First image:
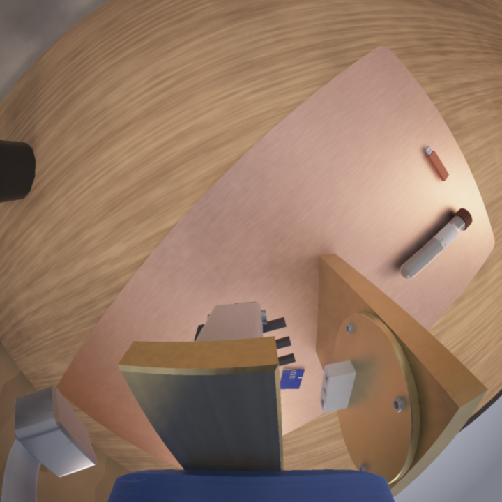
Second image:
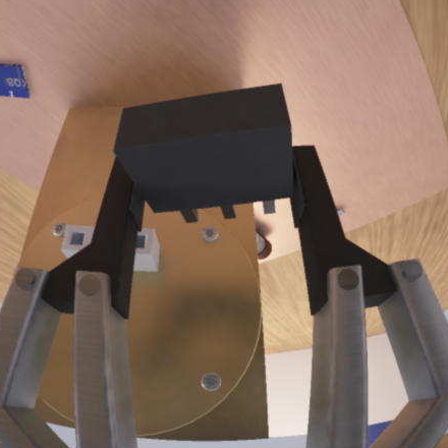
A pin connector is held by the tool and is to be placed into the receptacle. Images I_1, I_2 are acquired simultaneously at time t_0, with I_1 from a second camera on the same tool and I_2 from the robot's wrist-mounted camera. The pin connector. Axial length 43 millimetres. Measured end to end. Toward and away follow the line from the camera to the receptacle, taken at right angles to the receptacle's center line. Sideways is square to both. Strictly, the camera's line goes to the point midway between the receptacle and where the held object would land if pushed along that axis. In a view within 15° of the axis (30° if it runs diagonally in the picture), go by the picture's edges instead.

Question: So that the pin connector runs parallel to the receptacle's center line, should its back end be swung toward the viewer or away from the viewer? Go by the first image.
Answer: toward
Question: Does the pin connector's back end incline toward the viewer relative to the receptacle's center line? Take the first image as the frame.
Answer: no
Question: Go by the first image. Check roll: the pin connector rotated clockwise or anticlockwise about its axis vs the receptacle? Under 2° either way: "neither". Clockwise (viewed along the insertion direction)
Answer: neither
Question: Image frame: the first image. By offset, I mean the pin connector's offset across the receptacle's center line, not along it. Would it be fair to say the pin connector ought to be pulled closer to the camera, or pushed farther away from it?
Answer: pushed
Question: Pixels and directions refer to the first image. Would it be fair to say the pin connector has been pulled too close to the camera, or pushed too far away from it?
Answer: pulled
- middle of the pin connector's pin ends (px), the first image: (290, 340)
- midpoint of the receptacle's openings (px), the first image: (323, 390)
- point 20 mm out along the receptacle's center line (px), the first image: (292, 395)
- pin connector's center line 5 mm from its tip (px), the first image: (280, 343)
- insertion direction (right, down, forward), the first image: [1.00, -0.09, -0.01]
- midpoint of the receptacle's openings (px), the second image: (106, 239)
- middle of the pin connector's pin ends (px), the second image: (230, 213)
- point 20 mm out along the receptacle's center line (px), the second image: (91, 212)
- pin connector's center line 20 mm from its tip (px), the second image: (218, 176)
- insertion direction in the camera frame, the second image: [0.00, 0.67, 0.74]
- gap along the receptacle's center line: 22 mm
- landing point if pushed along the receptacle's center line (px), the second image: (227, 243)
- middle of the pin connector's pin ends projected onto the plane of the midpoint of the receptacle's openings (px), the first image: (331, 334)
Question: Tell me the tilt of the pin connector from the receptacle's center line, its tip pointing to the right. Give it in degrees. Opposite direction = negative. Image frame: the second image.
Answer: +11
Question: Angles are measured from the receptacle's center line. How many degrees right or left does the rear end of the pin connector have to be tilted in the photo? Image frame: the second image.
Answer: 11° right.
